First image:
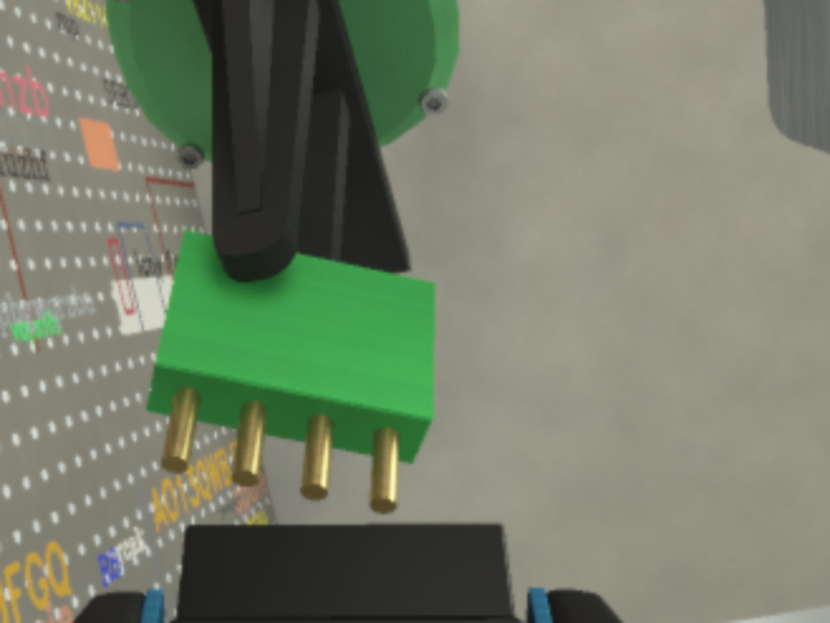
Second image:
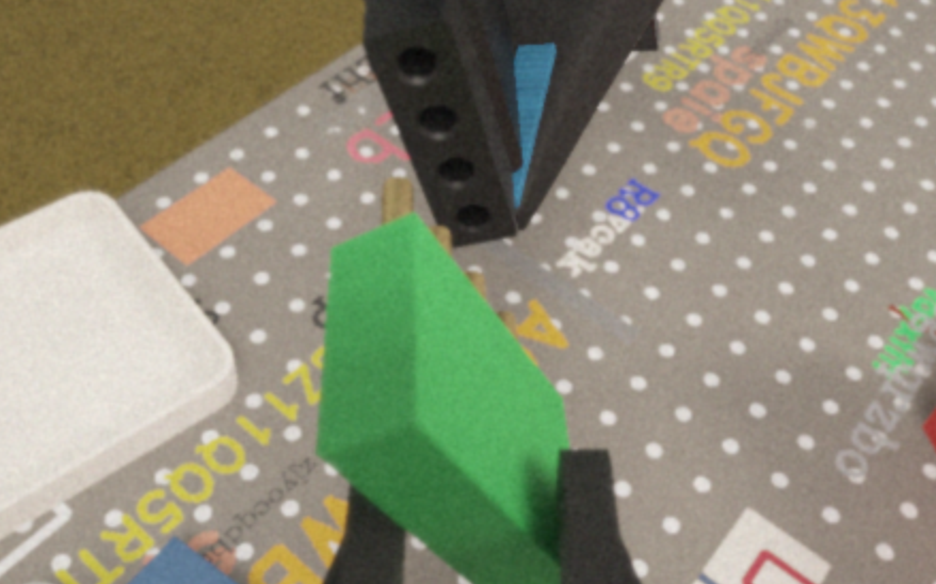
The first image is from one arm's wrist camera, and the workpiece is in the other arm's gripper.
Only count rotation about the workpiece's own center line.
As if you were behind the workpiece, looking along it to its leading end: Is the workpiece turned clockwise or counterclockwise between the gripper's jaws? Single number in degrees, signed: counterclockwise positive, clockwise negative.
28
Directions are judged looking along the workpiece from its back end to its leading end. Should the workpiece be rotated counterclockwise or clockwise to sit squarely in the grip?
Clockwise
